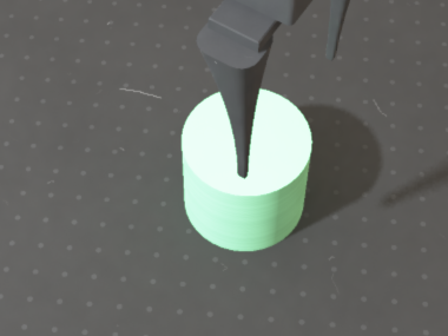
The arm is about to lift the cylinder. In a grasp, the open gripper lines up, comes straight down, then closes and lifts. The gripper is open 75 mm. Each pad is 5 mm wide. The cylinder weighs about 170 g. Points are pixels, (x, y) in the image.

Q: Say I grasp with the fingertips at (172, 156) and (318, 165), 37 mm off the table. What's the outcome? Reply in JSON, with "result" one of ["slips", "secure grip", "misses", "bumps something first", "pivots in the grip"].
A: {"result": "secure grip"}
